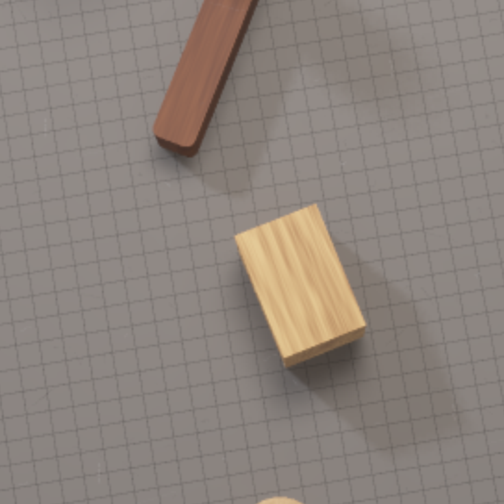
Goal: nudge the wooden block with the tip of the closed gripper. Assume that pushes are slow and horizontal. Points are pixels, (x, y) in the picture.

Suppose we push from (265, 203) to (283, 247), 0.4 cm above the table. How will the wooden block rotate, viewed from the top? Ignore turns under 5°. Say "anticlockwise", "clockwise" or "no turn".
no turn

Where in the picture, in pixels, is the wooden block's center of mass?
(300, 287)

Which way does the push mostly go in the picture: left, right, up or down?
down
